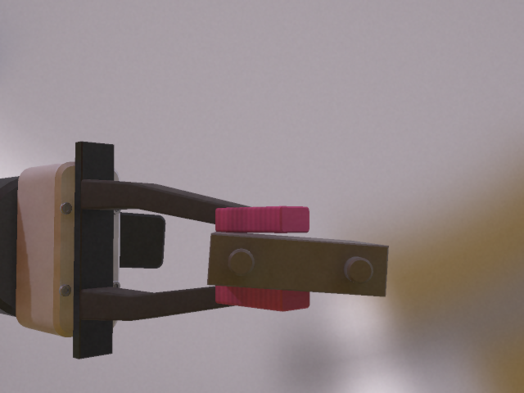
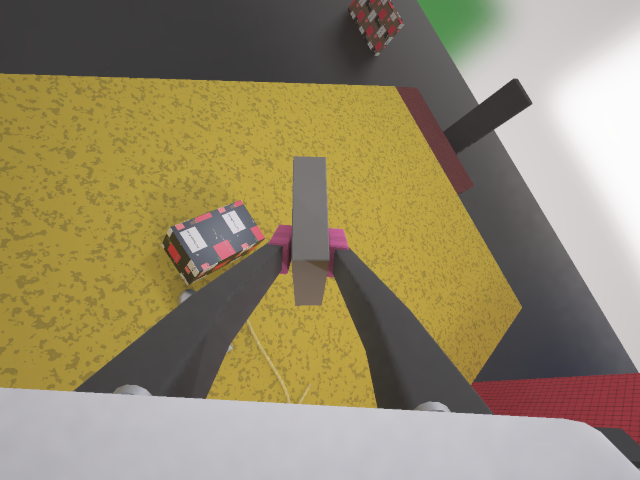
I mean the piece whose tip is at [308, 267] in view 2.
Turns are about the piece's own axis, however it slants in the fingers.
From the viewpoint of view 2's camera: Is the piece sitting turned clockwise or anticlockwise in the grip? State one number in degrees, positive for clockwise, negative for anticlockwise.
-4
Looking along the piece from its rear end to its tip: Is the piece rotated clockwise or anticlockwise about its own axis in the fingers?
Anticlockwise
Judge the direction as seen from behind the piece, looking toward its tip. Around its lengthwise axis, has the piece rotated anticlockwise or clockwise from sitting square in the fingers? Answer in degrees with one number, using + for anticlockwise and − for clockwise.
4
